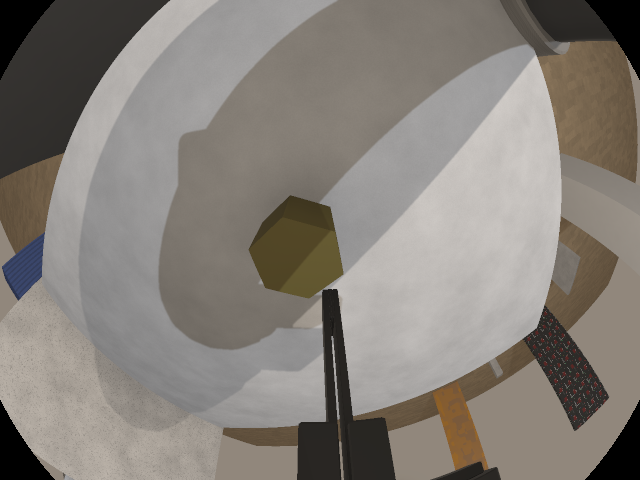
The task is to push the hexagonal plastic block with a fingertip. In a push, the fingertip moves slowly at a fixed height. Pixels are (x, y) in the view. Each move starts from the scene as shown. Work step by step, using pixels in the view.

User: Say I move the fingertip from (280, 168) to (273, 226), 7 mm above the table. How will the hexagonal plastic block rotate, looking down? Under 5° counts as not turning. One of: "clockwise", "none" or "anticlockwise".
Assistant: Center of mass: (299, 245)
Looking along the push, its line passes 17 mm right of the center of mass.
Pushing on the right turns it counterclockwise.
Answer: anticlockwise

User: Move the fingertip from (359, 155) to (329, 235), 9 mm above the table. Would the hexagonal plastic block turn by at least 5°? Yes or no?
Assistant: Center of mass: (299, 245)
Looking along the push, its line passes 17 mm left of the center of mass.
Pushing on the left turns it clockwise.
Answer: Yes

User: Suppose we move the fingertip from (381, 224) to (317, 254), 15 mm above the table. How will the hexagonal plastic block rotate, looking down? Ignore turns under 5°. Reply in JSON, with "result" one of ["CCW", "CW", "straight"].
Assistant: Center of mass: (299, 245)
Looking along the push, its line passes 12 mm left of the center of mass.
Pushing on the left turns it clockwise.
Answer: {"result": "CW"}

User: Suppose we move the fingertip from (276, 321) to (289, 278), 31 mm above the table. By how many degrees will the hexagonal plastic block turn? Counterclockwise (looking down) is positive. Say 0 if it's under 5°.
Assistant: Center of mass: (299, 245)
Looking along the push, its line passes 1 mm left of the center of mass.
That leaves almost no lever to turn it.
Answer: 0

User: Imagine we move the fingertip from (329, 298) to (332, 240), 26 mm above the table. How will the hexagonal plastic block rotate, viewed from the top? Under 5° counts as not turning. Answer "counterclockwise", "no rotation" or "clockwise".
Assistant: Center of mass: (299, 245)
Looking along the push, its line passes 19 mm right of the center of mass.
Pushing on the right turns it counterclockwise.
Answer: counterclockwise
